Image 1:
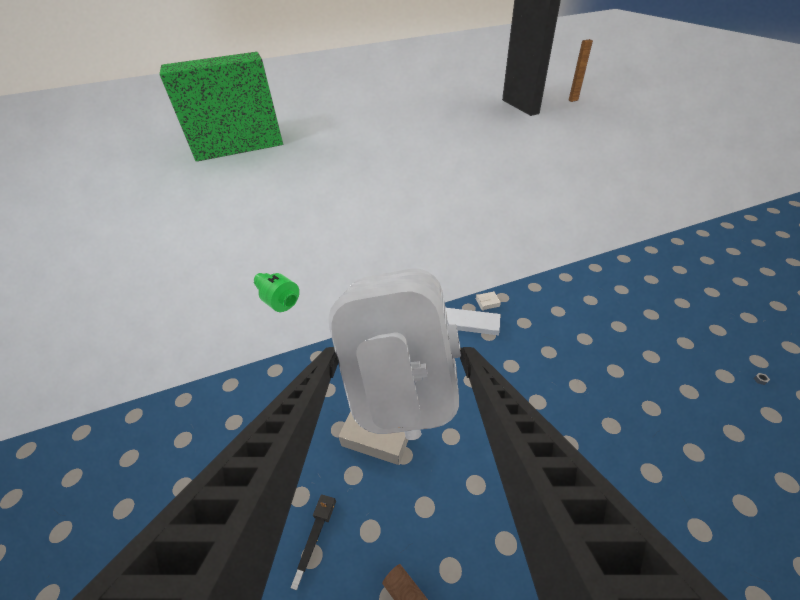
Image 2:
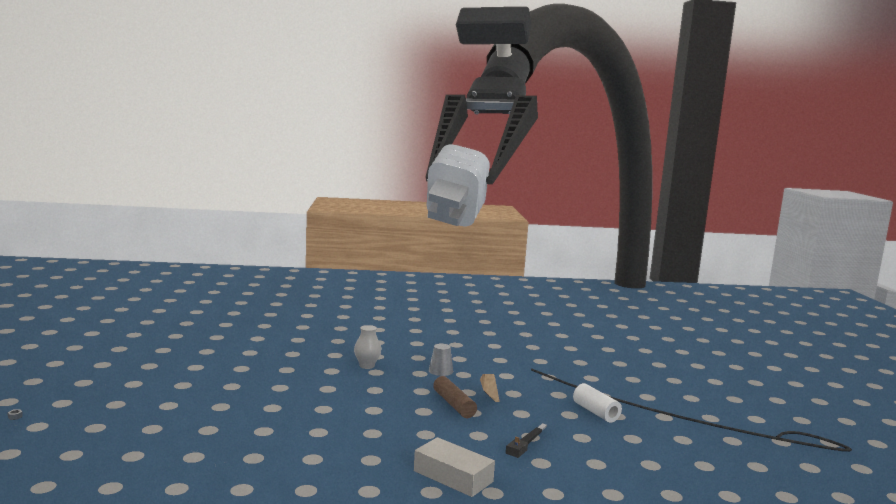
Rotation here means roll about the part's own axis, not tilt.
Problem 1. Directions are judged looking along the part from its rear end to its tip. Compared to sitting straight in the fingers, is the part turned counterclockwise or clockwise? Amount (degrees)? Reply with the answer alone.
Counterclockwise, 12°
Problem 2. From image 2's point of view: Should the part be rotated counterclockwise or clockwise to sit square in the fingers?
Counterclockwise
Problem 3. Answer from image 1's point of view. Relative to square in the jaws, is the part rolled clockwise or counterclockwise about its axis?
Counterclockwise
